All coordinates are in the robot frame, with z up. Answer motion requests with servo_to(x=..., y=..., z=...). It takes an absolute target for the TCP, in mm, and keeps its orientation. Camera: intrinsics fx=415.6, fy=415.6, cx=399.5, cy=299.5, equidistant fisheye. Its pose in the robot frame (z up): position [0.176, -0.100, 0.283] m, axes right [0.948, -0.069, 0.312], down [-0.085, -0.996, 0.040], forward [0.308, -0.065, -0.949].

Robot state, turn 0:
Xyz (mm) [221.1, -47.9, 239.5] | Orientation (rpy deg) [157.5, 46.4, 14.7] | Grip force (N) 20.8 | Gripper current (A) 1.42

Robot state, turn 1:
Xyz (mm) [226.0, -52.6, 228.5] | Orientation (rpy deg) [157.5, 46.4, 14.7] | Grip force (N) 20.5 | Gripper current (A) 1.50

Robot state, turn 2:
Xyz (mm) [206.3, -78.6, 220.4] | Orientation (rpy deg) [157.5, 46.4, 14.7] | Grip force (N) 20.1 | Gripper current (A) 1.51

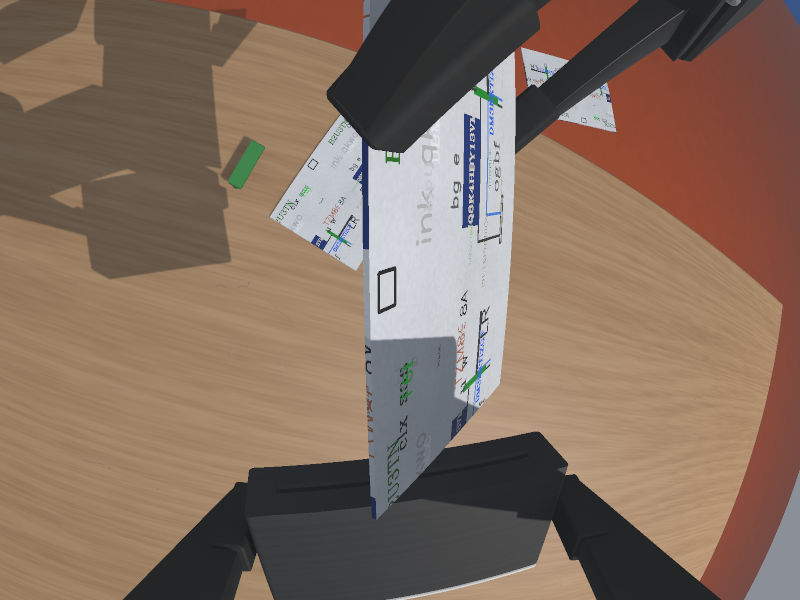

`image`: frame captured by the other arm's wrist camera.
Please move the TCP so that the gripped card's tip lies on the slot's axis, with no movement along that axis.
servo_to(x=198.0, y=-78.6, z=220.5)
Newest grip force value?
20.1 N
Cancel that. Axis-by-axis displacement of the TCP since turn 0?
[-14.8, -30.7, -19.1]
